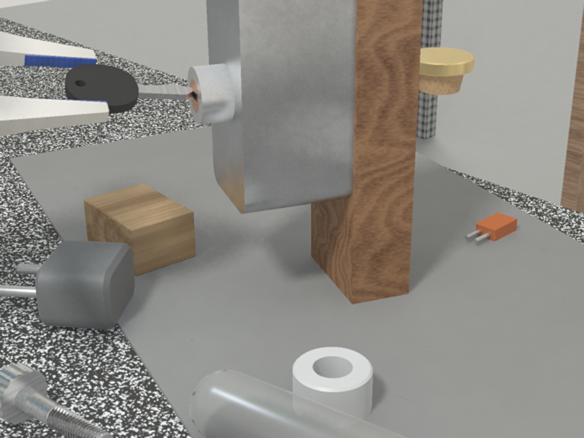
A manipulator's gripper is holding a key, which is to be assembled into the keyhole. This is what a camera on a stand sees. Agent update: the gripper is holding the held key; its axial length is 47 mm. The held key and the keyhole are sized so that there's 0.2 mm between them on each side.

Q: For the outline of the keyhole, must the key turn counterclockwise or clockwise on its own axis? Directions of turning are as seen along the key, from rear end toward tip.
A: Counterclockwise
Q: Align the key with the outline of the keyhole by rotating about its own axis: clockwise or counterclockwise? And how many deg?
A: Counterclockwise, 20 degrees
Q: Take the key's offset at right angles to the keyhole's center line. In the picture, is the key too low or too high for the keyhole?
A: It's too high in the picture.
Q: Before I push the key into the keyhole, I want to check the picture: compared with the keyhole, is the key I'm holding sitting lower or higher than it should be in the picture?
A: higher
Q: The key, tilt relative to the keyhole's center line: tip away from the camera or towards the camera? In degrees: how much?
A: Away, 3 degrees
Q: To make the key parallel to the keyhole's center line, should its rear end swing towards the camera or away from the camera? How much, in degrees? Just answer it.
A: Away, 3 degrees
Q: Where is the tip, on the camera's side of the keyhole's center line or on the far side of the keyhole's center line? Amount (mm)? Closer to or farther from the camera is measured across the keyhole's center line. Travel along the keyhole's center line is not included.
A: Far side, 2.0 mm
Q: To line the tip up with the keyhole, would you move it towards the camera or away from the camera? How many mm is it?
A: Towards, 2.0 mm
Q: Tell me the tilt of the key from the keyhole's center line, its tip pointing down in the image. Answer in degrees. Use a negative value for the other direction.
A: 8
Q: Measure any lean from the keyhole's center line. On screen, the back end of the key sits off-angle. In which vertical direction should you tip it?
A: Down
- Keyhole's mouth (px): [194, 95]
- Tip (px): [192, 92]
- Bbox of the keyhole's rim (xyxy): [191, 89, 197, 102]
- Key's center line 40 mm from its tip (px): [85, 87]
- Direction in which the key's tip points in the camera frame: [0.93, -0.01, 0.37]
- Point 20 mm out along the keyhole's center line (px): [142, 101]
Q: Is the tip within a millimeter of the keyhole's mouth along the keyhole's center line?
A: Yes
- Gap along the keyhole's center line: 0.4 mm
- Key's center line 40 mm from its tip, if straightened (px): [85, 103]
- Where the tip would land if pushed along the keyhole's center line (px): [193, 92]
